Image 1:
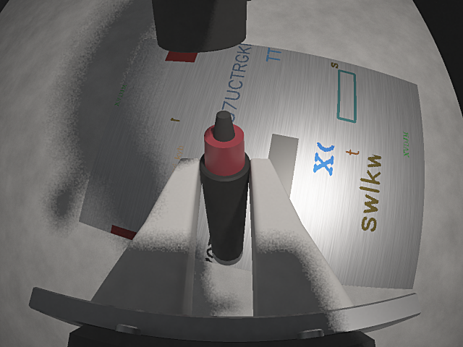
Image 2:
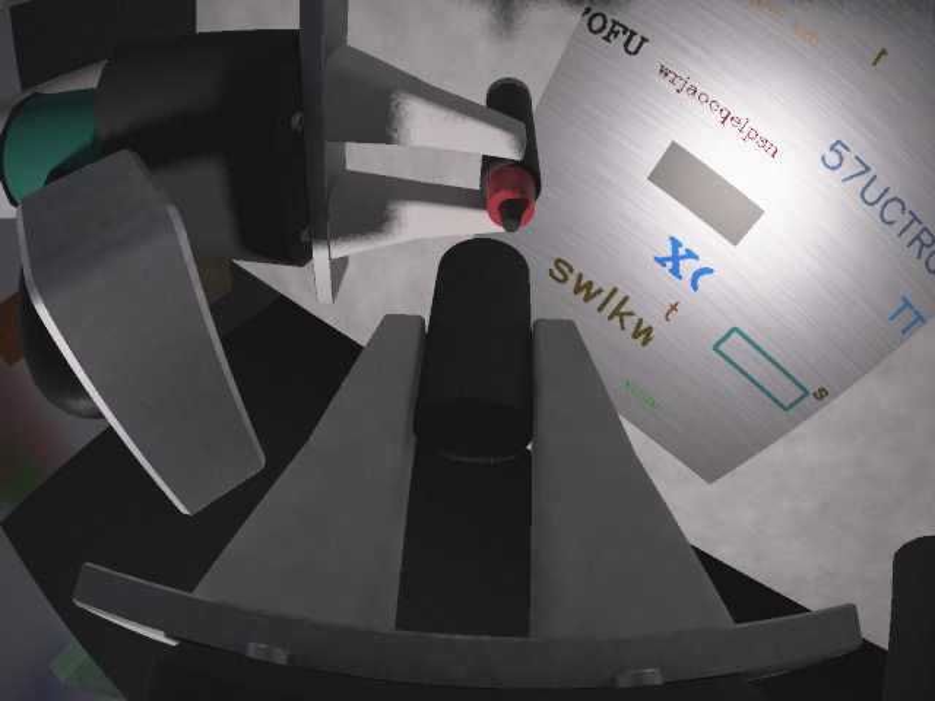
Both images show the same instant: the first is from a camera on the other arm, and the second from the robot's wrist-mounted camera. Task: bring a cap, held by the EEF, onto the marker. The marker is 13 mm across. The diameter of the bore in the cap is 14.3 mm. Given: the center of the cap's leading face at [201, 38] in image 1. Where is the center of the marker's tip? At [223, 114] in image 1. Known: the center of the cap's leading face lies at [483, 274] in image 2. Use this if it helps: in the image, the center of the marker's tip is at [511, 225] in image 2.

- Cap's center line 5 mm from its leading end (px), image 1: [200, 15]
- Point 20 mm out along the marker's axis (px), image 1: [221, 44]
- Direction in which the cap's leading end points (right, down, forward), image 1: [0.00, 0.67, 0.75]
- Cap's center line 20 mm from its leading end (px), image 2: [478, 351]
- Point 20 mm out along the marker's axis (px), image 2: [511, 280]
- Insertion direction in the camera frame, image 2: [0.06, -0.75, 0.66]
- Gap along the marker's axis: 23.7 mm
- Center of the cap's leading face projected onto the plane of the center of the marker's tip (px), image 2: [487, 208]
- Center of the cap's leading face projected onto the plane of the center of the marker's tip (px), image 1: [207, 128]
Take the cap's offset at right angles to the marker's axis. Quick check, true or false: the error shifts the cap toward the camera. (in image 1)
True
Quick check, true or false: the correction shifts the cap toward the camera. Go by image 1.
False
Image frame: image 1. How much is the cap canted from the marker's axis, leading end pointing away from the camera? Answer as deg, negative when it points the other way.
0
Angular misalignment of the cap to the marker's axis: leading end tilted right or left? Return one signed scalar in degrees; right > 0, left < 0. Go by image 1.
0
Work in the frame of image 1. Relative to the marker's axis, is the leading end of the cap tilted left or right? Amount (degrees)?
0°
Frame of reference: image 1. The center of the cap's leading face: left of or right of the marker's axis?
Left
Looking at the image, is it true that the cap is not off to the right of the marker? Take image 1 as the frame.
Yes
